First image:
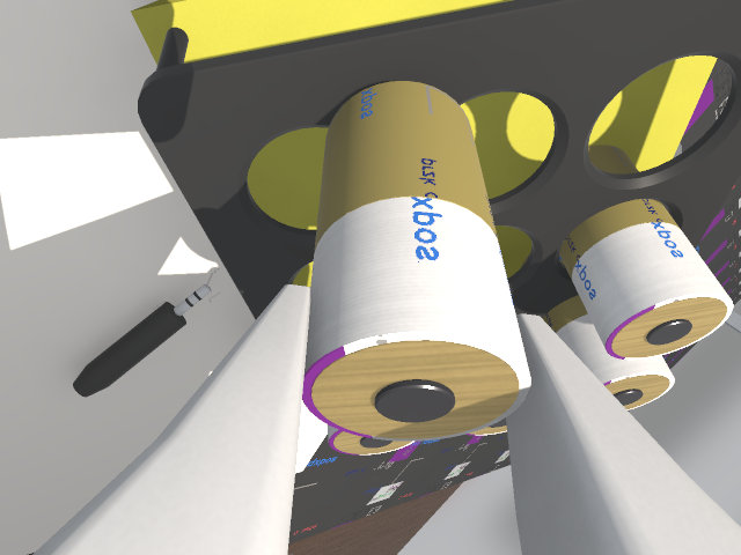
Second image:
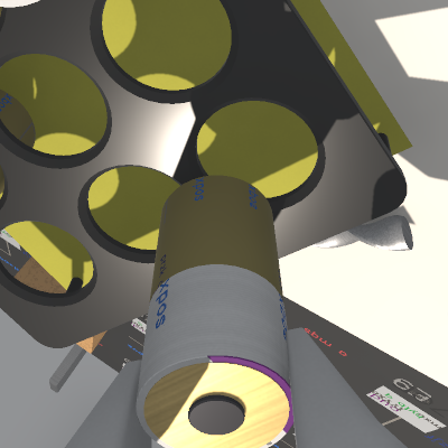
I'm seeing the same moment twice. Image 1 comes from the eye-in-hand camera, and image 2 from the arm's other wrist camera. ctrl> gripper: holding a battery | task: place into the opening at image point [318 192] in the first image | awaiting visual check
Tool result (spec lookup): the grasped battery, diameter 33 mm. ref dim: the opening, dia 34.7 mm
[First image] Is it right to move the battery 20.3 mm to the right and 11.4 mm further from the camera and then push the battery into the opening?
No. That move goes the wrong way. Tilt the battery's back end 7 deg to the right and 3 deg further from the camera, pivoting on its tip. Shift the battery 20.3 mm to the left and 11.4 mm further from the camera. Then push it straight in.
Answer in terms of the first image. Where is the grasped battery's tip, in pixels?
[398, 149]
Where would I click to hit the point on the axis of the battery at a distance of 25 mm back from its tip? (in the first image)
[403, 226]
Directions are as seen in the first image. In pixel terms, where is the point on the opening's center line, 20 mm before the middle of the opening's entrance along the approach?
[323, 252]
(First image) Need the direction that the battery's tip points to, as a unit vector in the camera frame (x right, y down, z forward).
[0.00, -0.76, 0.65]
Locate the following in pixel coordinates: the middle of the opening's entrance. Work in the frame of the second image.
[255, 158]
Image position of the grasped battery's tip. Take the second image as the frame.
[216, 220]
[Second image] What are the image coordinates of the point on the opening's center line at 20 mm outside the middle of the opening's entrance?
[249, 203]
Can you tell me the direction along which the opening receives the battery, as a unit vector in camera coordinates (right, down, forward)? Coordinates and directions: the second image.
[0.13, -0.49, 0.86]
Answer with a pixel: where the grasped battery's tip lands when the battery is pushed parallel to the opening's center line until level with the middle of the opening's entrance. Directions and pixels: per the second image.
[218, 213]
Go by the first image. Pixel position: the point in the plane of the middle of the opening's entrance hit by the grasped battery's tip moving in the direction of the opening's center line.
[396, 140]
